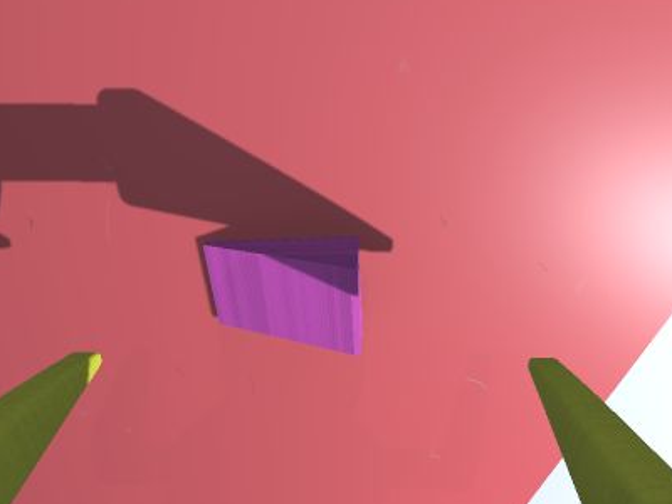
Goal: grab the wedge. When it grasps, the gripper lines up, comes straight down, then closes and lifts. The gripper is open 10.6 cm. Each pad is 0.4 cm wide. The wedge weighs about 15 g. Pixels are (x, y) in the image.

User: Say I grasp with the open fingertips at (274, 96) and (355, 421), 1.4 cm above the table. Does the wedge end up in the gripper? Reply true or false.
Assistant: true
